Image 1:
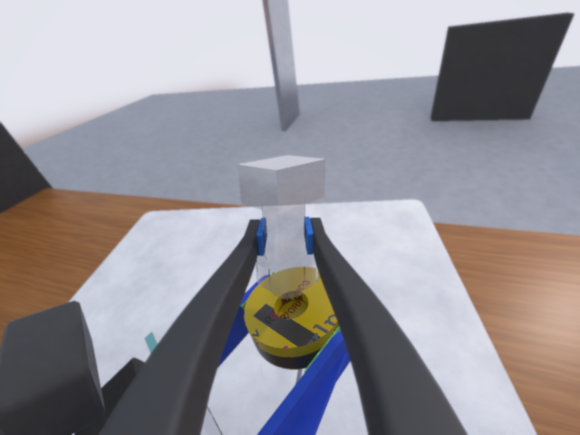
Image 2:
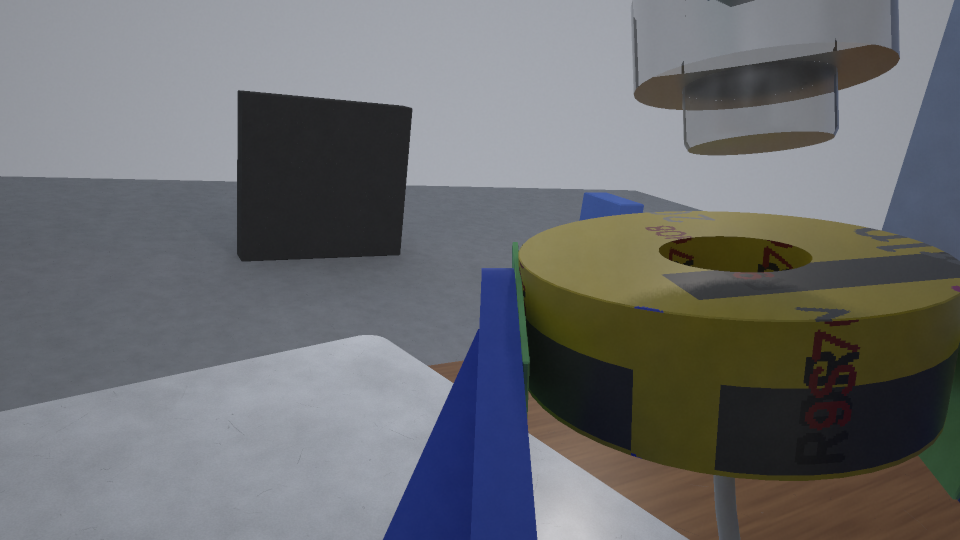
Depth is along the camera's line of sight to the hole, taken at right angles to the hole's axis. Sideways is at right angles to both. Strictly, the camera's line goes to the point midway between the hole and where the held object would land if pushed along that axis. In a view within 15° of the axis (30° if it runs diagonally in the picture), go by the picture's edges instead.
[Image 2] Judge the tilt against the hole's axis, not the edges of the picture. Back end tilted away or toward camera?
away

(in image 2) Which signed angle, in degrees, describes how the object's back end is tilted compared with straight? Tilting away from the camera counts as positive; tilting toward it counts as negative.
+13°

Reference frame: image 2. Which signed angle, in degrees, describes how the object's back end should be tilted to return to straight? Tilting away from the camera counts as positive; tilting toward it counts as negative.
-13°

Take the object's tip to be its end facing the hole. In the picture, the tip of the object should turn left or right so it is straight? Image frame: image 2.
left

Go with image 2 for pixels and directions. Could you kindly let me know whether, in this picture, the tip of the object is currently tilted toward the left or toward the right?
The tip is tilted toward the right.

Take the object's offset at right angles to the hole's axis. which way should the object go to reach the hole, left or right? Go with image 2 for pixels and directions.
left

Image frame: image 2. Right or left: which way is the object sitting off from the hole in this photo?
right
